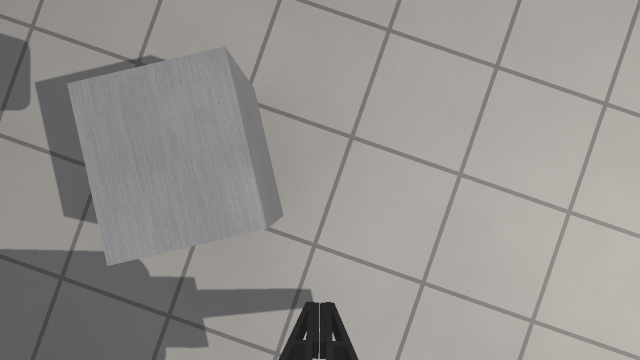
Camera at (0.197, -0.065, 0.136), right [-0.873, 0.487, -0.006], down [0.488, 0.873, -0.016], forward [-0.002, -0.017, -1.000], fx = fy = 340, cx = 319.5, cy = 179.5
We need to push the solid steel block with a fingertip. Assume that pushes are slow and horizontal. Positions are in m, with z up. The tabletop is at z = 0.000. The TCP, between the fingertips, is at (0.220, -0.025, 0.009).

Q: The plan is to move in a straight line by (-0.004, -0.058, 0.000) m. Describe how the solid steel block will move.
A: It slides, and turns counterclockwise by about 20° (seen from above).

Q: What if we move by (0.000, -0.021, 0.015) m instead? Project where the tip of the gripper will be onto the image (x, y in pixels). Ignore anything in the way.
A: (288, 271)
